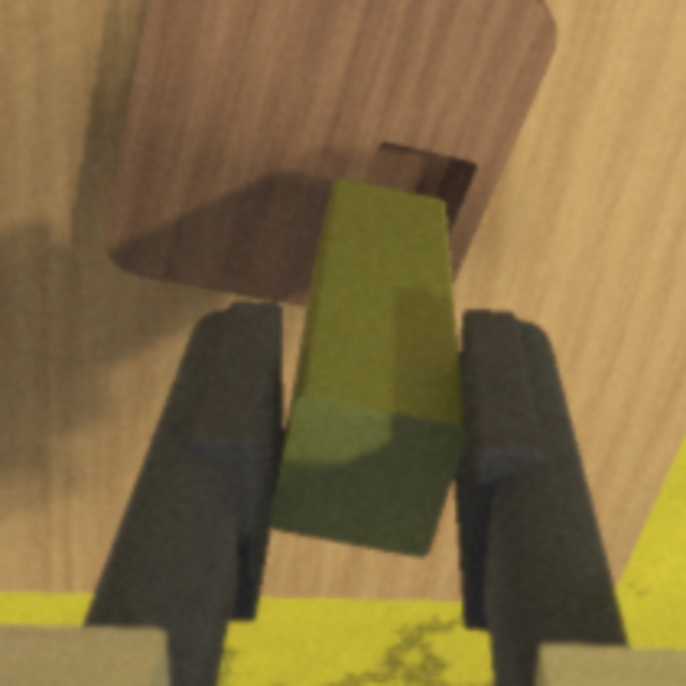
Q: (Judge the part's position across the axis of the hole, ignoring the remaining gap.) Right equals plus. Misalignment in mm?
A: -8.7 mm
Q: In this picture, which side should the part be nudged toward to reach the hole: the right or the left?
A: It should be nudged toward the right.
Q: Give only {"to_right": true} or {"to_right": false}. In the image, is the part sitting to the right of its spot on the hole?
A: {"to_right": false}
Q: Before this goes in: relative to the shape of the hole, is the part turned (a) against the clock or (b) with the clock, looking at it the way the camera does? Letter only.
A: a
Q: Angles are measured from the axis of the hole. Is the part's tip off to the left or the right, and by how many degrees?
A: The right, 4°
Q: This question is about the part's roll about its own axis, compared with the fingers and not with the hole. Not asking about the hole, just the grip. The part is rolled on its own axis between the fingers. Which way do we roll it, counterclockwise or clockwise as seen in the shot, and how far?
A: Counterclockwise, 11°
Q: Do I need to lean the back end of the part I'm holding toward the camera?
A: No.
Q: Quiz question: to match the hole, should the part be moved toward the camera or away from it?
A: Away from it
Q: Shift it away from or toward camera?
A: Away
